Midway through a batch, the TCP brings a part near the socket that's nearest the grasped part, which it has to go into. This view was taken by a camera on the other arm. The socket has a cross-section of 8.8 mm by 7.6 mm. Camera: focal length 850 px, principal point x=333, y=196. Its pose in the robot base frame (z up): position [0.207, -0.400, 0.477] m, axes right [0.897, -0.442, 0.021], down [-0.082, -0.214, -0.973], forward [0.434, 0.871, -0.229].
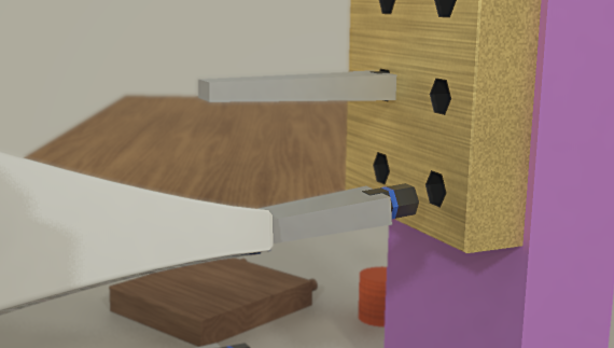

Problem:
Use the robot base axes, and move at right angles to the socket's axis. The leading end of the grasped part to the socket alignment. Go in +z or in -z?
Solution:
+z

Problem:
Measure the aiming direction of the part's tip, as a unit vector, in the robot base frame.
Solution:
[0.99, -0.05, 0.09]

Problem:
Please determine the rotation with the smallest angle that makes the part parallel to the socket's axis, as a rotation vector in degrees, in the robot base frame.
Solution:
[0, 5, 3]

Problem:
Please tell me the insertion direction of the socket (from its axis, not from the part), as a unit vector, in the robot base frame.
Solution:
[1.00, 0.00, 0.00]

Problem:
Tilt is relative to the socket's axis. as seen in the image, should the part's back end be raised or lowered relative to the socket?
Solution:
it should be raised.

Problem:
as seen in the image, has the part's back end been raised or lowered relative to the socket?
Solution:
it's been lowered.

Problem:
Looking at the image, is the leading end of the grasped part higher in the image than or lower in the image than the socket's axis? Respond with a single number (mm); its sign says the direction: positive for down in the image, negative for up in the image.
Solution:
1.7

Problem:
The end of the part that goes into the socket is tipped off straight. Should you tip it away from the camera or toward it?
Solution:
away

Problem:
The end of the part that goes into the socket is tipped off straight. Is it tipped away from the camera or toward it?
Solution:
toward
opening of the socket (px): x=435, y=188
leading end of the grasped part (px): x=411, y=198
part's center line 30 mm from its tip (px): x=287, y=221
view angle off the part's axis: 63.3°
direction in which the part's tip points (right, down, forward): [0.92, -0.16, 0.37]
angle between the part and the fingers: 11.5°
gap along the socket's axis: 6.3 mm
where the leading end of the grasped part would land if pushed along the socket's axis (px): x=434, y=196
